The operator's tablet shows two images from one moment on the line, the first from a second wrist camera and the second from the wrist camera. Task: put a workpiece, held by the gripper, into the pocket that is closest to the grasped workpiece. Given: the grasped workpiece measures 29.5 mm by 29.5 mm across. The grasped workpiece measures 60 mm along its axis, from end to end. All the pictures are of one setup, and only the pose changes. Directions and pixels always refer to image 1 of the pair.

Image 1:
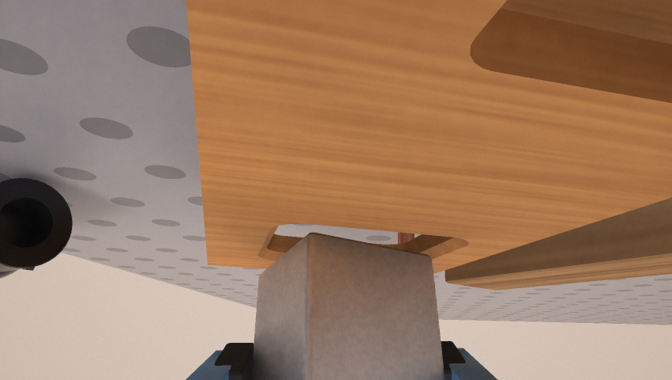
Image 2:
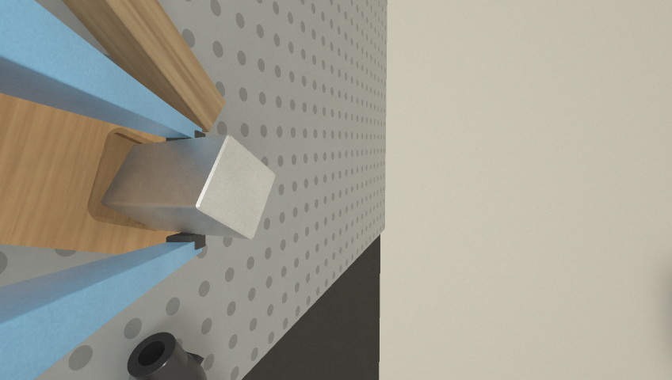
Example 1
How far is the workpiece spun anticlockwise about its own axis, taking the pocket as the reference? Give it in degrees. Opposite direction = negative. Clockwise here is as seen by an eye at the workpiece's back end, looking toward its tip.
-13
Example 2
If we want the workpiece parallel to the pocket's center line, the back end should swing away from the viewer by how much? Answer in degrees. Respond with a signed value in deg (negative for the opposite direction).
10
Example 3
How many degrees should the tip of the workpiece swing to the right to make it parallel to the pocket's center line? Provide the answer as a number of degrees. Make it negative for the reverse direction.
2
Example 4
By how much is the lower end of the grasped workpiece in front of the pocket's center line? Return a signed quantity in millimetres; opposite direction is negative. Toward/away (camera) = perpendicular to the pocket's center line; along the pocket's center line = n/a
-0.6
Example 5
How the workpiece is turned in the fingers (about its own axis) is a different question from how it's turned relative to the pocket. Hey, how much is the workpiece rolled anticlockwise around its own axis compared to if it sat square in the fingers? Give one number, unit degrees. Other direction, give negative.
-28

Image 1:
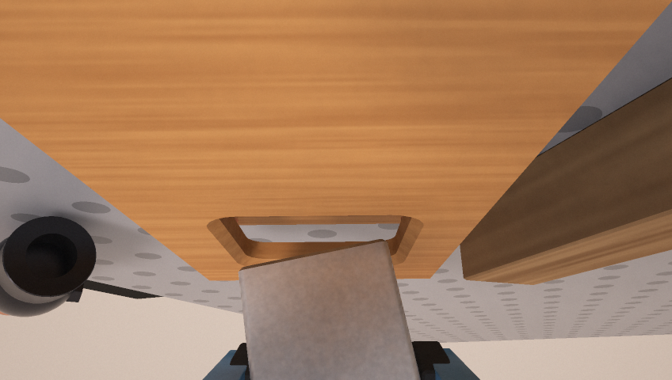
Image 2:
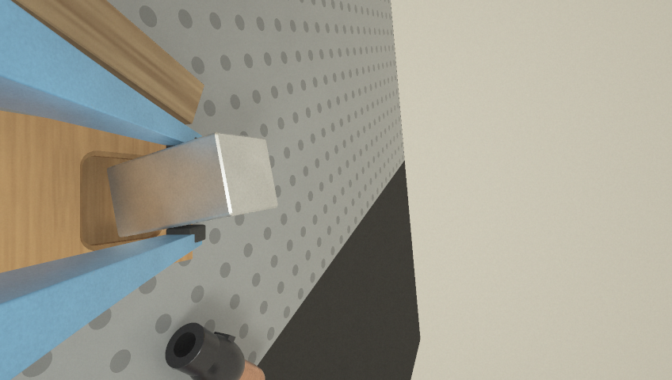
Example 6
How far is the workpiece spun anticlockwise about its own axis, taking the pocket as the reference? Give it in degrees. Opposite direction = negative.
3
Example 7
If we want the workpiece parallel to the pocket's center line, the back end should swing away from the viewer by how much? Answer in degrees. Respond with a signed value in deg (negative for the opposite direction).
1
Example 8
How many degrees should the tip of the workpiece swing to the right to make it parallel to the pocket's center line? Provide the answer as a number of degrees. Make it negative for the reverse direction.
10
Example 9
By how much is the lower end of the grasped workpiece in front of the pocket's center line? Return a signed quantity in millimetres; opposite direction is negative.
-4.0
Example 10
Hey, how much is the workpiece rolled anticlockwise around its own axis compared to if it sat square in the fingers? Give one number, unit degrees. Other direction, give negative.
3

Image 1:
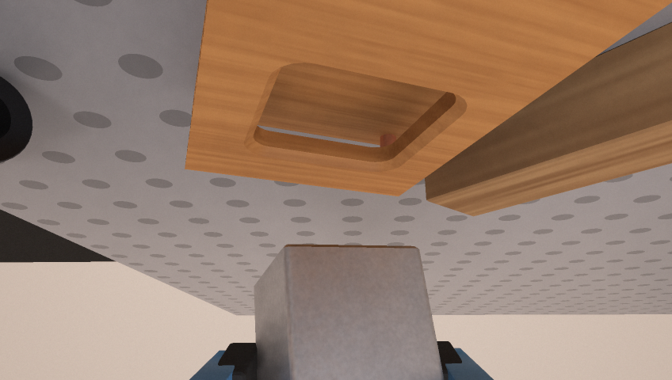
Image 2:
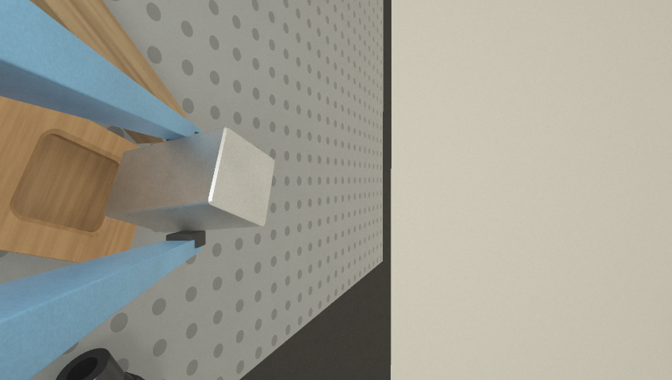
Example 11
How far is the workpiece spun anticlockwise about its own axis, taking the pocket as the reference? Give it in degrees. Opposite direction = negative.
-1
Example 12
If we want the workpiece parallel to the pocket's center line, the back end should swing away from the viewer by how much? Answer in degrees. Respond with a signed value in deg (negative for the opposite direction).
4
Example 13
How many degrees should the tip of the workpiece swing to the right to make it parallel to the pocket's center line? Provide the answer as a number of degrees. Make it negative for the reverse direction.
6
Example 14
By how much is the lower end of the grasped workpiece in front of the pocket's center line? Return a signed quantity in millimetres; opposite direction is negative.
-12.0
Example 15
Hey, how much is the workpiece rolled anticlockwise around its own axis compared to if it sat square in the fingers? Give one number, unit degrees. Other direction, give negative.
-21
